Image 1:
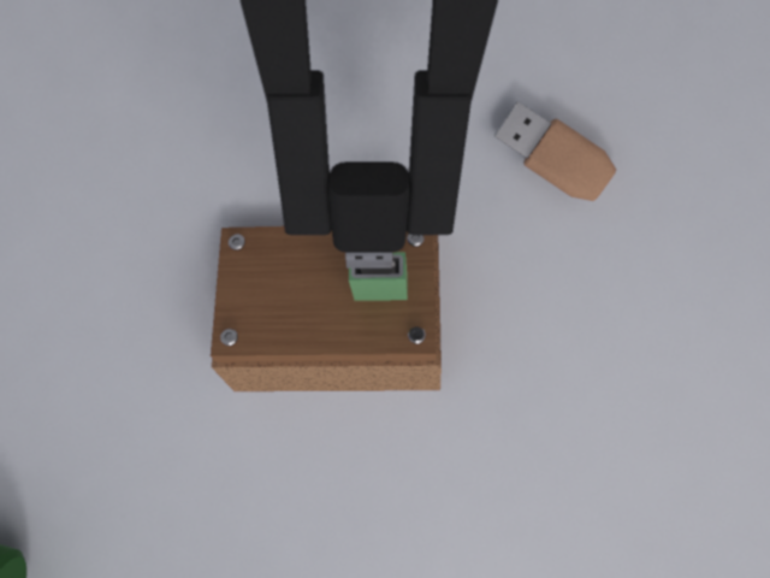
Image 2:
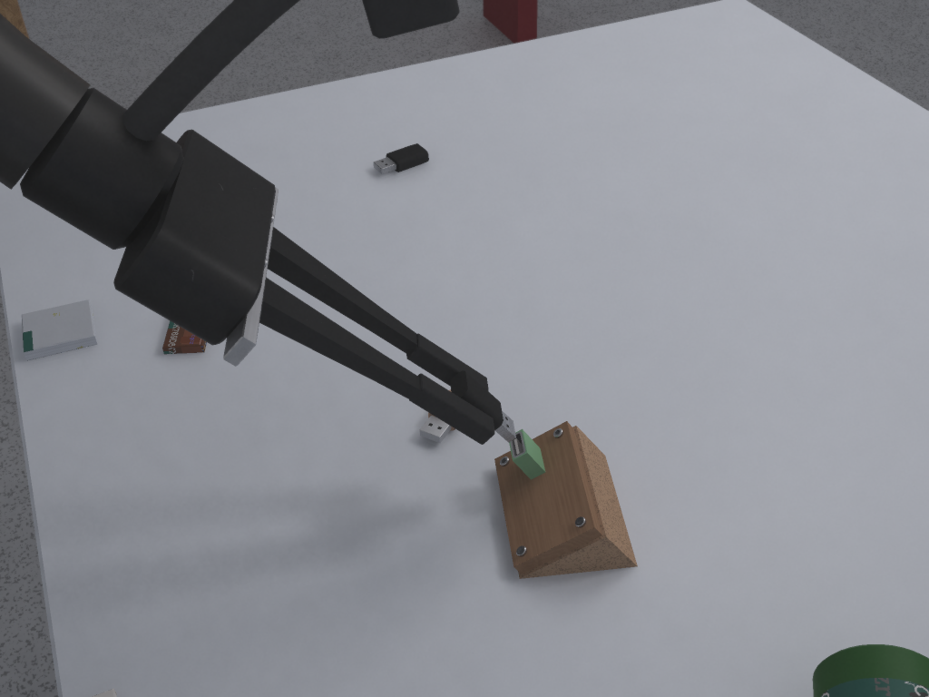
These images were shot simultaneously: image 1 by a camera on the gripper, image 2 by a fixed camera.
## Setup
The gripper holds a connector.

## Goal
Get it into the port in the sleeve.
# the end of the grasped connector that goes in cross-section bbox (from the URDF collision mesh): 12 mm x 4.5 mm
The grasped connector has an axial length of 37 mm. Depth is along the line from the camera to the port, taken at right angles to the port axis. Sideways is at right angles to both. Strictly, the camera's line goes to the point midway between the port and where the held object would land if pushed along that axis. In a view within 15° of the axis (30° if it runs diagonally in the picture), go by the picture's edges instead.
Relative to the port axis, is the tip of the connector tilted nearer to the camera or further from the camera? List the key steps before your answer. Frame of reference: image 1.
If it were straight, the connector would be seen about 23° from end-on
It's seen about 29° from end-on
Its back end leans 29 - 23 = 6° further from the camera, so its tip points nearer to the camera
So: nearer

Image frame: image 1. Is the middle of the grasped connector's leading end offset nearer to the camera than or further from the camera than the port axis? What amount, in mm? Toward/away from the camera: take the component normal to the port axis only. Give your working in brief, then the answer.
Image 1: tip at [369, 260], port at [377, 266]
Image 2: tip at [511, 431], port at [517, 444]
Let g be the gap along the axis, d the offset away from image 1's camera, and s the offset to the right in image 1
s ≈ -1.9 mm
In image 1 it looks 1.8 mm out along the axis: 0.38 g + 0.93 d + 0.01 s = 1.8
In image 2 it looks 6.2 mm out along the axis: 0.74 g + 0.14 d + 0.65 s = 6.2
Solving: g = 10.5 mm, d = -2.3 mm
So: nearer, 2.3 mm

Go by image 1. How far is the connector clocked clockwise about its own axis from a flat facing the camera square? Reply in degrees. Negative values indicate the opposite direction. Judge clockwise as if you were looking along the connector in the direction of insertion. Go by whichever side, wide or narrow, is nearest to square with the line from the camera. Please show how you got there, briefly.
Across its tip, its midline runs from [346, 260] to [392, 260]
Square to the camera, that would run from [346, 260] to [392, 260]
So it's rolled about 0°
So: 0

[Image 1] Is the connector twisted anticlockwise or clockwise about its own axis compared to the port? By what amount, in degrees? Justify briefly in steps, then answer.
Across its tip, its midline runs from [346, 260] to [392, 260]
Matched to the port, that would run from [346, 260] to [392, 261]
So it's rolled about 1° anticlockwise
So: anticlockwise, 1 degree
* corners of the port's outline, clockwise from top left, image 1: [355, 258], [399, 257], [399, 274], [354, 274]
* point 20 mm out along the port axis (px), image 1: [371, 236]
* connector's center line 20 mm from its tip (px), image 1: [369, 220]
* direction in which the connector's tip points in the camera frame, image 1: [0.00, 0.45, 0.89]
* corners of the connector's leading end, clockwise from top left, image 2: [505, 425], [513, 420], [516, 437], [508, 443]
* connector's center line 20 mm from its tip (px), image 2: [483, 407]
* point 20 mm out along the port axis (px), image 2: [494, 420]
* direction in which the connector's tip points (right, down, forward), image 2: [0.64, 0.59, 0.49]
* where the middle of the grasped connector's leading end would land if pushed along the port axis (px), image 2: [522, 444]
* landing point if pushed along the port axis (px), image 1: [372, 275]

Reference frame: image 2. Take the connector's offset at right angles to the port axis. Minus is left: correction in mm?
-1.9 mm

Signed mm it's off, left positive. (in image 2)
-1.9 mm
